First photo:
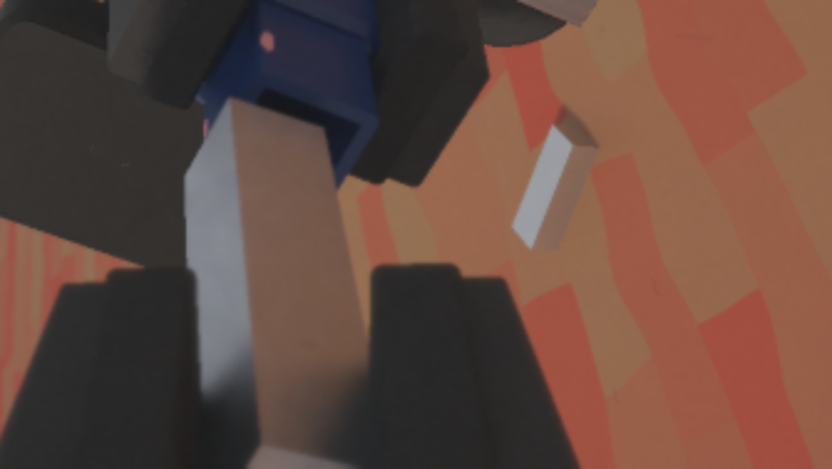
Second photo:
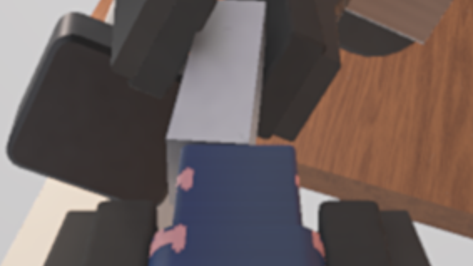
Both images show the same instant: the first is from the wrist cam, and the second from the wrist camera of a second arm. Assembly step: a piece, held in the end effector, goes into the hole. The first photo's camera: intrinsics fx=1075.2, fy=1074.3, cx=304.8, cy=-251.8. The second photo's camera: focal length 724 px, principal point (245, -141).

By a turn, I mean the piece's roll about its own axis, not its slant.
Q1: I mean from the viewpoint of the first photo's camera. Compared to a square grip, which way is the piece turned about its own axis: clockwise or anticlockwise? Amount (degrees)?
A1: 27.2 degrees clockwise
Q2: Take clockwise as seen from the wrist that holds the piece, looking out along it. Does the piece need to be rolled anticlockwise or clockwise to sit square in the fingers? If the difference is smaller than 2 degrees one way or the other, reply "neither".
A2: anticlockwise
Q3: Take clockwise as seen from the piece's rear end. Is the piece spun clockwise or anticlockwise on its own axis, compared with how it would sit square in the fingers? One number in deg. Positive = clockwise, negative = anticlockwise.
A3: 27.2
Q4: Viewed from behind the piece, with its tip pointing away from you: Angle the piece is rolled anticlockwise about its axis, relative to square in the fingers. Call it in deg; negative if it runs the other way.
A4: -27.2
